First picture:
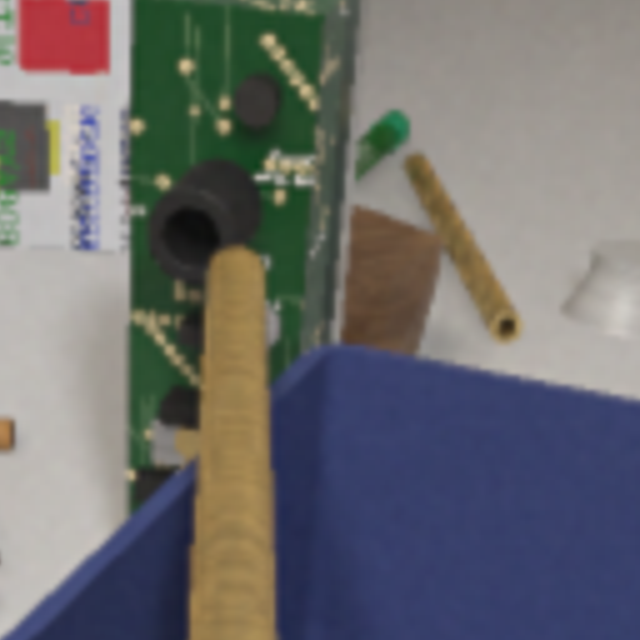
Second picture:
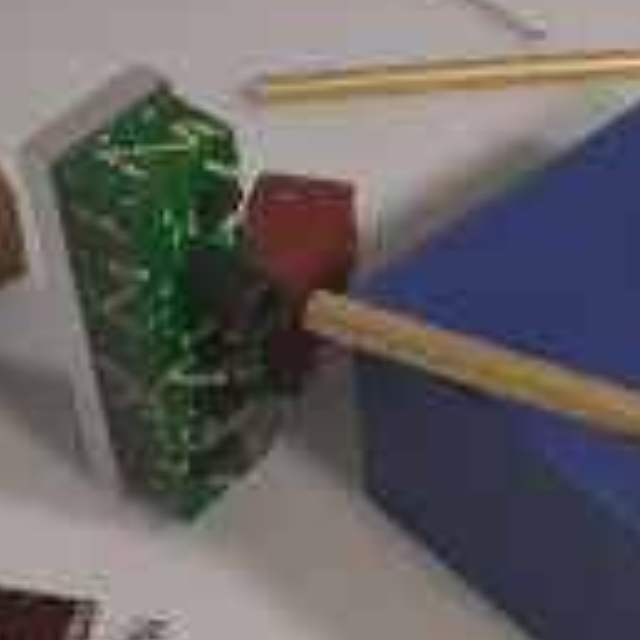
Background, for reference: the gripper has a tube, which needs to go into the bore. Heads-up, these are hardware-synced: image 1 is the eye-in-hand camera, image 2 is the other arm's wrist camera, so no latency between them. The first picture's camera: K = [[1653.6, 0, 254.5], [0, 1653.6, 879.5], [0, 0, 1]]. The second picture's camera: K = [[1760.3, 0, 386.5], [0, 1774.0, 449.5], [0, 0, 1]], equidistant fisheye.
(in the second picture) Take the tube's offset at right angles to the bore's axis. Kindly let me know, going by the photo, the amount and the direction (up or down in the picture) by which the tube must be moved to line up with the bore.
Down, 4.6 mm

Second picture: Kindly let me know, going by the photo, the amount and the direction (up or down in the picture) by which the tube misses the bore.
Up, 4.6 mm

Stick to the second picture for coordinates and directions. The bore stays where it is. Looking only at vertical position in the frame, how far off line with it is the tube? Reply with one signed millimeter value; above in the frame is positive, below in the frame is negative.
+4.6 mm

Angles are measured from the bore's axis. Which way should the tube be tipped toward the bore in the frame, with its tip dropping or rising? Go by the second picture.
rising

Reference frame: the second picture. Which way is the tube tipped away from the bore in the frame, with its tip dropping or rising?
dropping

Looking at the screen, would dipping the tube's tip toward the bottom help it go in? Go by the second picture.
No

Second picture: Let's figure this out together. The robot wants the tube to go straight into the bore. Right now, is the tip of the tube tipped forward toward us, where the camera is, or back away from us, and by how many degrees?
Forward toward us, 7.8 degrees.

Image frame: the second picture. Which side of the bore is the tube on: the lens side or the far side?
the far side

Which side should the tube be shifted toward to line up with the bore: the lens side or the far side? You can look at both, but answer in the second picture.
the lens side
